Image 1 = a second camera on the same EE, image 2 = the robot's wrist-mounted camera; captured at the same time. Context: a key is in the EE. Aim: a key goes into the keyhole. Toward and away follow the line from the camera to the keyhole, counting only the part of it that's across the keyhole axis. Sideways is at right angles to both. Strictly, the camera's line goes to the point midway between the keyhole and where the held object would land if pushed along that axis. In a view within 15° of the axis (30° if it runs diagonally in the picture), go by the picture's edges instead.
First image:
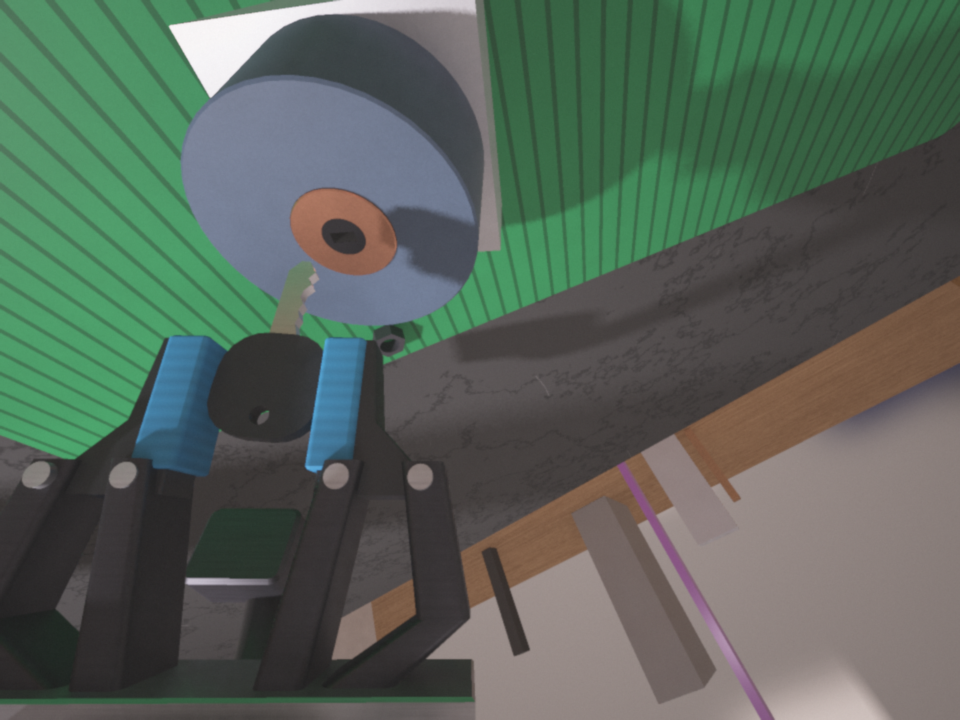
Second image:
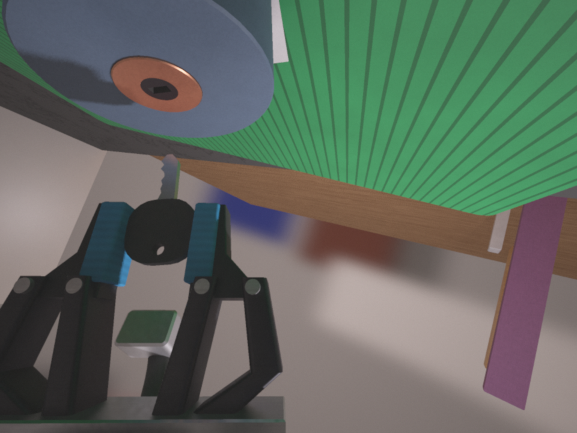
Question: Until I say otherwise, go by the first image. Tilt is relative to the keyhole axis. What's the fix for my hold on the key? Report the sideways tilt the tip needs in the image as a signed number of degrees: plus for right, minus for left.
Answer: 5°

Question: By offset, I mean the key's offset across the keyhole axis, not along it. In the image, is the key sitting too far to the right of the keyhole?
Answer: No

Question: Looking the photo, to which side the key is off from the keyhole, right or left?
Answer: Left

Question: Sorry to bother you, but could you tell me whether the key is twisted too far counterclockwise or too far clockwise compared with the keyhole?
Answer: Clockwise

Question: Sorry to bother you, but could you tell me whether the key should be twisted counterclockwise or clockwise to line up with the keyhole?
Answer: Counterclockwise

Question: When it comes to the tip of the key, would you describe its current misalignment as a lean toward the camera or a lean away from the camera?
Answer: Toward

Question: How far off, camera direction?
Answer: 7.5 mm too close to the camera.

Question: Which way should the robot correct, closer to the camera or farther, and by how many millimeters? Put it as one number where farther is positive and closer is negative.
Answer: +7.5 mm
